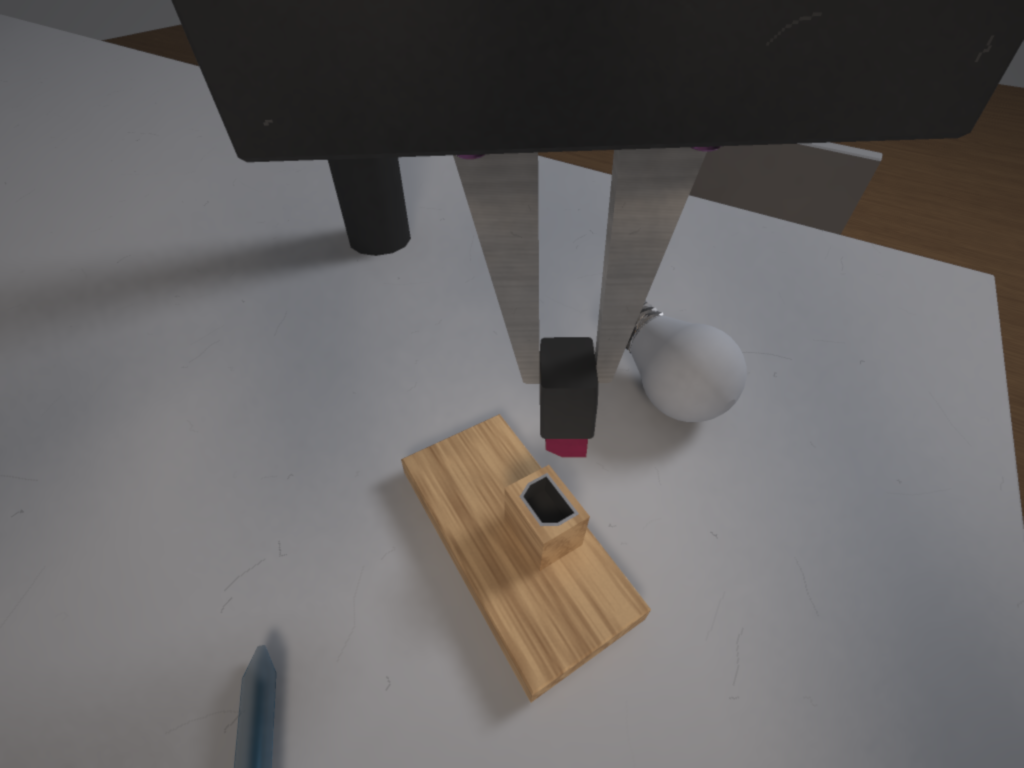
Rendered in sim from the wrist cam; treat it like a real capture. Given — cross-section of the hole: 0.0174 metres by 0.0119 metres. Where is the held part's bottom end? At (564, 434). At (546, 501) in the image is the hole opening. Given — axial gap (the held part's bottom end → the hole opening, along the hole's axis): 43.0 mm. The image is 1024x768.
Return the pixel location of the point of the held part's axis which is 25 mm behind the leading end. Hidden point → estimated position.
(567, 371)

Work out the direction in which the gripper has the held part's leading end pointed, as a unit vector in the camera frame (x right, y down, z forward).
[0.04, 0.71, 0.71]

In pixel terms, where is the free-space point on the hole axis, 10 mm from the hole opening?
(548, 486)

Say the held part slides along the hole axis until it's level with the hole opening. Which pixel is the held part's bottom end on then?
(552, 509)

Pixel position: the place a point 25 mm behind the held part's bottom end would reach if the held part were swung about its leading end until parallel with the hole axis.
(574, 372)

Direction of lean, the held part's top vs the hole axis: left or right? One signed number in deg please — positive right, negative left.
-4

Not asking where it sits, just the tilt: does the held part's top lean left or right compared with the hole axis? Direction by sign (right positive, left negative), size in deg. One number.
-4

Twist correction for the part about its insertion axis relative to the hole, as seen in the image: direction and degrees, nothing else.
counterclockwise 33°

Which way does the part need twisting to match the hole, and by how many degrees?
Counterclockwise, 33°

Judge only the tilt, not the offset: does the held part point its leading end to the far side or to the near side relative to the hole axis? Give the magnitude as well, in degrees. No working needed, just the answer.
Near side, 1 deg

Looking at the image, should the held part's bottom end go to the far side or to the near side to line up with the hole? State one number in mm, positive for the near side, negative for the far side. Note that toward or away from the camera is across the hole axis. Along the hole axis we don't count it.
-3

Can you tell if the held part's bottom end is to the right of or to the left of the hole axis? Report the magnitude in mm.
Right, 3 mm
